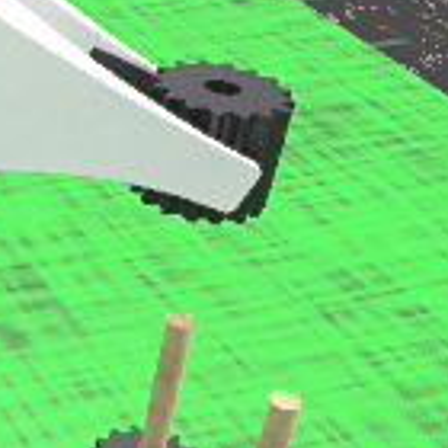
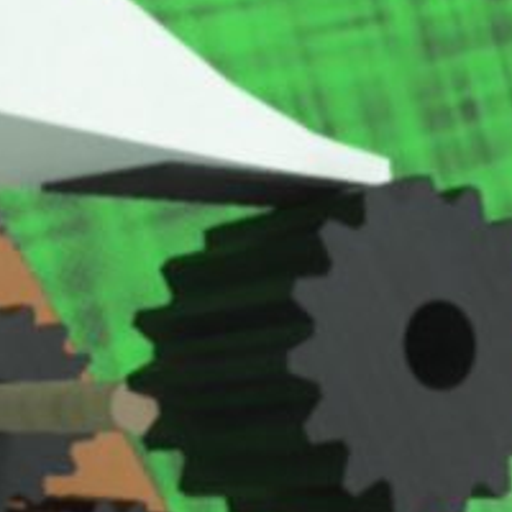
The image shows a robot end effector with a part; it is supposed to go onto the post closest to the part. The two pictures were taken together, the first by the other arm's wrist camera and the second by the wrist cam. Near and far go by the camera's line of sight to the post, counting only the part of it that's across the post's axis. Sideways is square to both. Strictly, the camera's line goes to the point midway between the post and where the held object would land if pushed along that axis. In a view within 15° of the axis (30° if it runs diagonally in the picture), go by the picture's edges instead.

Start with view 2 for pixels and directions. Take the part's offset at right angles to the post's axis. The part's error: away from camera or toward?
Toward the camera.

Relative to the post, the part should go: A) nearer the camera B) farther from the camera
B

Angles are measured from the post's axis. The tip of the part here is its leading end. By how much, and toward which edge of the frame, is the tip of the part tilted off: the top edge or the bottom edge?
2° toward the bottom edge

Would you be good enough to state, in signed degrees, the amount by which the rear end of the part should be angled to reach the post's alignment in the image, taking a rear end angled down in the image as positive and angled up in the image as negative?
+2°

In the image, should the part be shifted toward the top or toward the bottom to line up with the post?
Toward the bottom

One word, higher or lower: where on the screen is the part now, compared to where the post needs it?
higher

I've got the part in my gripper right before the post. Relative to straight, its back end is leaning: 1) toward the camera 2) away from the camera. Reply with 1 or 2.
2

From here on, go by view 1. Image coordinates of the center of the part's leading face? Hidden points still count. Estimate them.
(196, 192)

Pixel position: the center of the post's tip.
(180, 320)

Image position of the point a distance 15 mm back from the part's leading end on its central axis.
(214, 118)

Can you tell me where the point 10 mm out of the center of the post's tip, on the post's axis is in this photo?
(189, 277)

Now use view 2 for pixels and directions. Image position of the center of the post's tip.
(139, 404)

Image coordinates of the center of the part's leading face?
(275, 365)

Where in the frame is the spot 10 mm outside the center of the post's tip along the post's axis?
(189, 403)

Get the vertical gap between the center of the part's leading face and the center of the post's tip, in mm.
26.9

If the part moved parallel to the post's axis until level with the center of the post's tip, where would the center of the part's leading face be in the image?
(127, 373)

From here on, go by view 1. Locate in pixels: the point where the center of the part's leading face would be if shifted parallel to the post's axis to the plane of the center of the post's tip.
(170, 310)

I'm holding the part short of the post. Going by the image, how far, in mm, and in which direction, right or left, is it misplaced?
2.1 mm, left

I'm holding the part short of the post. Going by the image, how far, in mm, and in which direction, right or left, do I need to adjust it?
2.1 mm, right
